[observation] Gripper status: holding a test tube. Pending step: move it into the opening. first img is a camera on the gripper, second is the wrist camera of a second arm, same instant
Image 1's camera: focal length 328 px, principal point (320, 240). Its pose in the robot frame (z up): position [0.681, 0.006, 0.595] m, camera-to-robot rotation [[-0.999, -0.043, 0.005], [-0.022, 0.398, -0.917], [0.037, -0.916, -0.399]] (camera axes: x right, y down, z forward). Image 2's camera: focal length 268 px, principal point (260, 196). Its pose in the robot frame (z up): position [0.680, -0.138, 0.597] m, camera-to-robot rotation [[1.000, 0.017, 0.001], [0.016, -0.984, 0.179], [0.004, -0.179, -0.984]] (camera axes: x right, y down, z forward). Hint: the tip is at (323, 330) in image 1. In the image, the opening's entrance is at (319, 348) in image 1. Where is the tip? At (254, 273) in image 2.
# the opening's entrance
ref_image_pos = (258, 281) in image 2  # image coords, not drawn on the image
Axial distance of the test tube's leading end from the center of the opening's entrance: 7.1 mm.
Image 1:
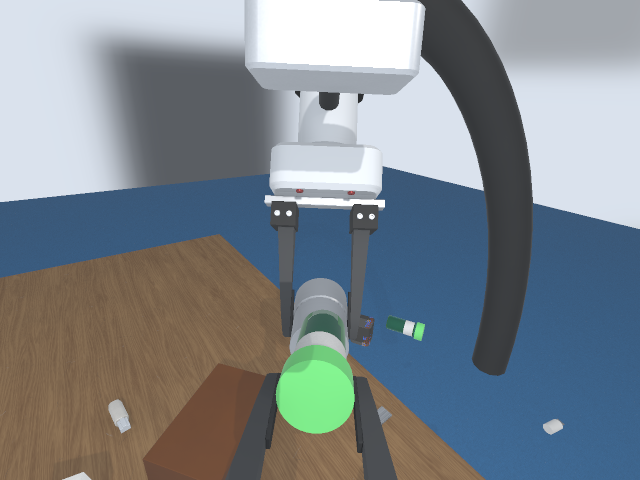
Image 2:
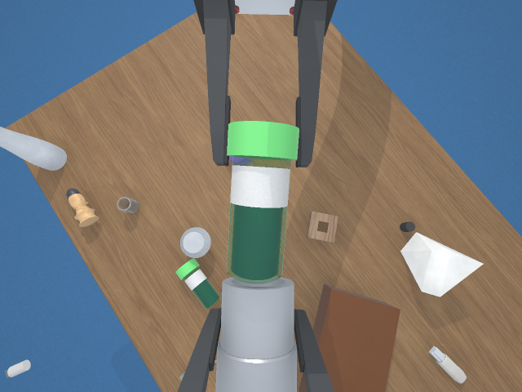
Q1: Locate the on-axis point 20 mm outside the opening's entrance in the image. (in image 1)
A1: (318, 371)

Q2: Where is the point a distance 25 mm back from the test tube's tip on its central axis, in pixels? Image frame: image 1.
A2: (320, 349)

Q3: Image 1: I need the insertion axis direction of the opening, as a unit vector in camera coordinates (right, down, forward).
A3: [0.02, -0.35, 0.94]

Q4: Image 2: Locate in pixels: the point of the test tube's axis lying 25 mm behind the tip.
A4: (257, 220)

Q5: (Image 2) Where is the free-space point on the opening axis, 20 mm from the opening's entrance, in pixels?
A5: (258, 243)

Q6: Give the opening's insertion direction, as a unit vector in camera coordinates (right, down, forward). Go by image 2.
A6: [-0.02, 0.99, -0.13]

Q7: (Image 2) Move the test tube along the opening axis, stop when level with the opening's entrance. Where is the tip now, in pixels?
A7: (254, 288)

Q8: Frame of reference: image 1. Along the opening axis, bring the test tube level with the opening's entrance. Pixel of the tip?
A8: (323, 323)

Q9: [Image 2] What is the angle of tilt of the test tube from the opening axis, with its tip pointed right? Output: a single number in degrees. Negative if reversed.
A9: -3

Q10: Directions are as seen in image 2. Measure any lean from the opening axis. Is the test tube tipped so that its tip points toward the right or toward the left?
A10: Its tip points toward the left.

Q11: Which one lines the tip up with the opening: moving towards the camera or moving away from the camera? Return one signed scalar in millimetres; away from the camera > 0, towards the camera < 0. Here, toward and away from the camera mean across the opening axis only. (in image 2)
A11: 19.1

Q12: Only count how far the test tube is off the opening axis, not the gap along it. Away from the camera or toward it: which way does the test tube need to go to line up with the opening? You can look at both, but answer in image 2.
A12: away

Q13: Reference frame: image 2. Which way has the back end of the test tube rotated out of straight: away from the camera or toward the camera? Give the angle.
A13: Toward the camera, 13°
